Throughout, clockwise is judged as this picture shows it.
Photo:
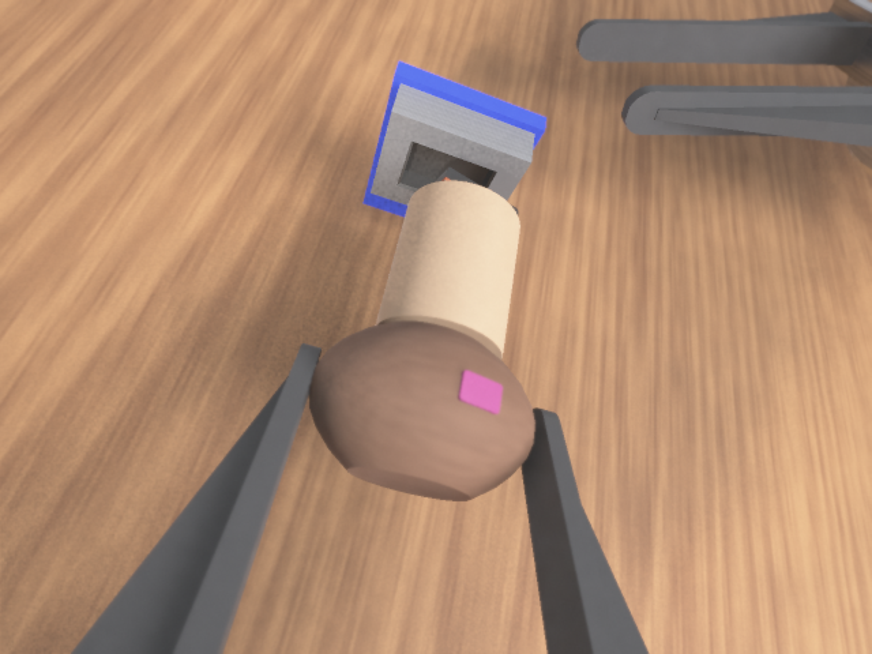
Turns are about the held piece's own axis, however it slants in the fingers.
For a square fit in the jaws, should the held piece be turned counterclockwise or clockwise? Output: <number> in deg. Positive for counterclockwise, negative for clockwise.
16
